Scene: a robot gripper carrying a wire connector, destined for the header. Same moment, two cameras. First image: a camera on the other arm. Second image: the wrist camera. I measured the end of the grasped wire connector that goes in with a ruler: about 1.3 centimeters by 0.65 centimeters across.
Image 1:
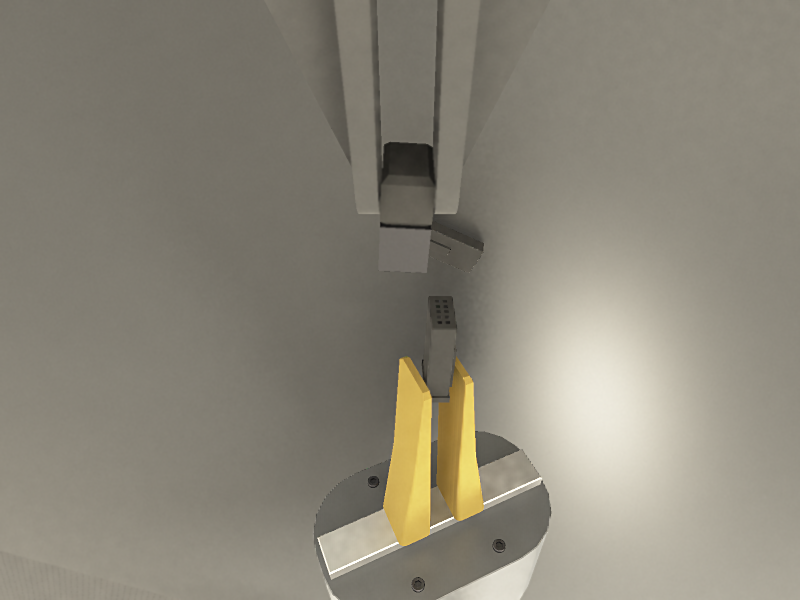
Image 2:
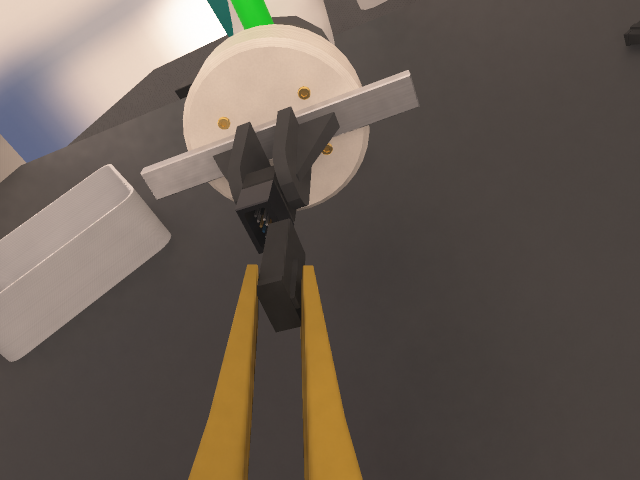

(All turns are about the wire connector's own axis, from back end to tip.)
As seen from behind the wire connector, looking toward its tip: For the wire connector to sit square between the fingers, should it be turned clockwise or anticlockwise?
Clockwise
